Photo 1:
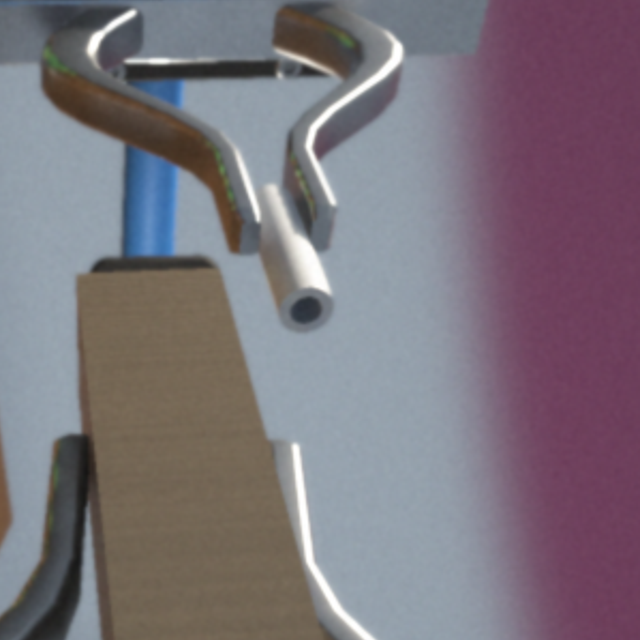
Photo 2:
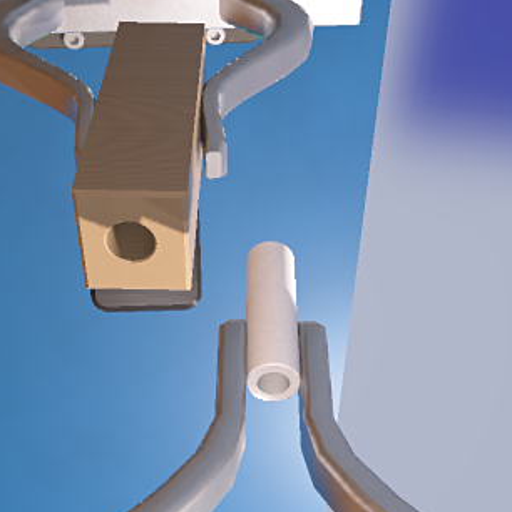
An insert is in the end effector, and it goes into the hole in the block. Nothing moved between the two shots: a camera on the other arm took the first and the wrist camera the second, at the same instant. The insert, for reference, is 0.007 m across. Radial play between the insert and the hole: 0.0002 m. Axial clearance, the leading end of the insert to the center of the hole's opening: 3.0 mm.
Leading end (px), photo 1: (306, 310)
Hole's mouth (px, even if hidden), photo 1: (142, 335)
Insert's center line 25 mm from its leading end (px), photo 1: (269, 207)
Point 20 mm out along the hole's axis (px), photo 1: (126, 246)
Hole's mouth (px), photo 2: (130, 242)
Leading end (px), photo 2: (270, 260)
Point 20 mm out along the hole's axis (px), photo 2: (114, 332)
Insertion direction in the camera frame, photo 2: [0.01, -0.68, 0.74]
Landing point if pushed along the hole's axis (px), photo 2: (269, 248)
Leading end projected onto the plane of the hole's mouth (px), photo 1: (311, 324)
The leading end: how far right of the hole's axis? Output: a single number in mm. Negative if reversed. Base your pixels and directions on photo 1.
20.4
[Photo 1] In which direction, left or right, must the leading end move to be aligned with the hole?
Left
